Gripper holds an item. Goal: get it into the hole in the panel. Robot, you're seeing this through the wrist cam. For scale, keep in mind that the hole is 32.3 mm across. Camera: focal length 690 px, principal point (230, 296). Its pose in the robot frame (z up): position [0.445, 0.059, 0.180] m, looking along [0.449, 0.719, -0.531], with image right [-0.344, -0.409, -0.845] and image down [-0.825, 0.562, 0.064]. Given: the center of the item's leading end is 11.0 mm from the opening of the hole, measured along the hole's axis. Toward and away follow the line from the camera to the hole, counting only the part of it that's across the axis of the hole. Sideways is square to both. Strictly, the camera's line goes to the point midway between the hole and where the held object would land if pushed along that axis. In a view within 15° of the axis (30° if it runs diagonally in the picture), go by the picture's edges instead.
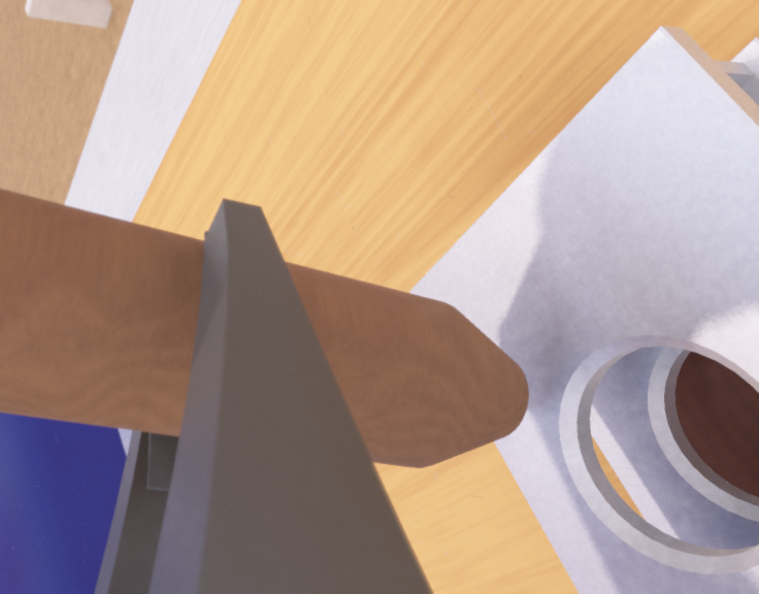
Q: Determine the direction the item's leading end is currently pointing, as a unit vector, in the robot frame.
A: [-0.30, 0.02, -0.95]

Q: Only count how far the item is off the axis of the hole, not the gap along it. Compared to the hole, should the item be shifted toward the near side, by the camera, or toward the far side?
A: Toward the near side, 17 mm.

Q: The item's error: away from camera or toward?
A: Away from the camera.

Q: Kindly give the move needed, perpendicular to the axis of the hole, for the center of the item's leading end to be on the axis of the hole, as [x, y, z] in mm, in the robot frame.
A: [-18.7, -13.8, 1.2]

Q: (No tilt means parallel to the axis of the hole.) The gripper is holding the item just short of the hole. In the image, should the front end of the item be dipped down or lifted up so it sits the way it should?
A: up

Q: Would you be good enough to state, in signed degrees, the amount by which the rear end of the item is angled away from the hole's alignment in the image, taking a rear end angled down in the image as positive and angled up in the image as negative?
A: -19°

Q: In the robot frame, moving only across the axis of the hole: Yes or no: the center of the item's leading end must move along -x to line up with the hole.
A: yes

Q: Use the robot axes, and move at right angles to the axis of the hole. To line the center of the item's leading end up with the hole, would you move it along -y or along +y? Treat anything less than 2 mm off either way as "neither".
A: -y
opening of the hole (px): (664, 452)
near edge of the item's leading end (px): (528, 385)
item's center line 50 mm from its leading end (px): (237, 346)
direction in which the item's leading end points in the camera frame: [0.90, 0.20, 0.38]
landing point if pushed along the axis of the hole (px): (537, 386)
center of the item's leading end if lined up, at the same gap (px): (620, 468)
